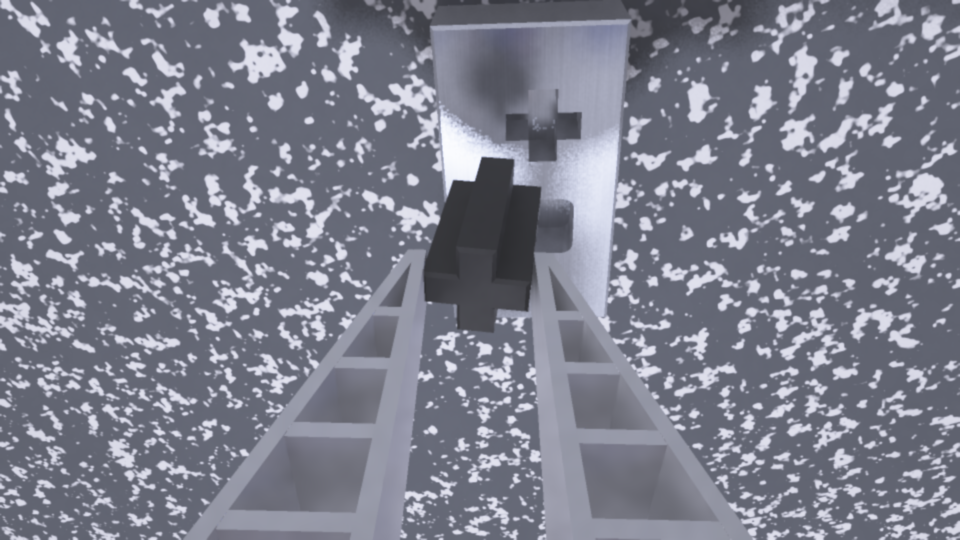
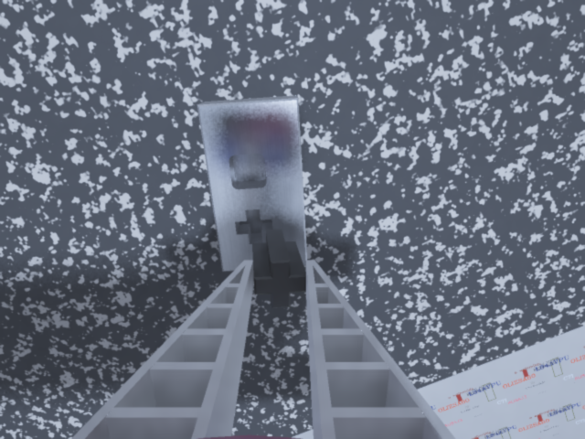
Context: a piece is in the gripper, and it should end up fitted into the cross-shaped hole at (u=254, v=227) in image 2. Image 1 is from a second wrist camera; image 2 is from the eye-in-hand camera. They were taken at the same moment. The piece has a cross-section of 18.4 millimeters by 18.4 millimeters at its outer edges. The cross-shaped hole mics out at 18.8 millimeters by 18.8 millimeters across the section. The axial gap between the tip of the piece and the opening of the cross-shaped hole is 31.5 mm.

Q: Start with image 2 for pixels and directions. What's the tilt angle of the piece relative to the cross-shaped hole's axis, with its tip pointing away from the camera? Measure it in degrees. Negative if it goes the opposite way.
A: 4
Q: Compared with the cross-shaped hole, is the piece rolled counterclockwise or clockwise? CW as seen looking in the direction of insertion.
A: clockwise
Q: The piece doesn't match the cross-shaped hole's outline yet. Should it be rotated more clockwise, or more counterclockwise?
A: It should be rotated more counterclockwise.
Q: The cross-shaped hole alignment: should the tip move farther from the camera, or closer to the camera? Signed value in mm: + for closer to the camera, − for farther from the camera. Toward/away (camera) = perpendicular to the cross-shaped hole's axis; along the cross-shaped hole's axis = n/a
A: -4
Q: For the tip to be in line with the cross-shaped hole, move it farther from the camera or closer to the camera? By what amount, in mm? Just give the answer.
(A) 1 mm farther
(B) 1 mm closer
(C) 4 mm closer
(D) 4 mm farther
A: D
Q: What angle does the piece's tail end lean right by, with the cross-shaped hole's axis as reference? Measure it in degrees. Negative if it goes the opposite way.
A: 4
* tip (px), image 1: (496, 195)
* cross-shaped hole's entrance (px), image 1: (543, 126)
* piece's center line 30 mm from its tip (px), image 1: (477, 284)
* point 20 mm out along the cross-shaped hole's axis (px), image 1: (545, 161)
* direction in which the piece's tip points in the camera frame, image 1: [0.13, -0.61, 0.78]
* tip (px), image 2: (274, 248)
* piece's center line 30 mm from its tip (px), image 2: (280, 281)
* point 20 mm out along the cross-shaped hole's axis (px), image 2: (251, 243)
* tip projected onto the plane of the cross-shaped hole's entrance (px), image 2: (274, 221)
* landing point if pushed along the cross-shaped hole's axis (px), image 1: (500, 135)
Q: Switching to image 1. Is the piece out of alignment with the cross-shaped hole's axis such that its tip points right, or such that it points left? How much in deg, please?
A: right, 5°
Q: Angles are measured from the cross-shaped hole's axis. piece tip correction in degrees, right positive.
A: -5
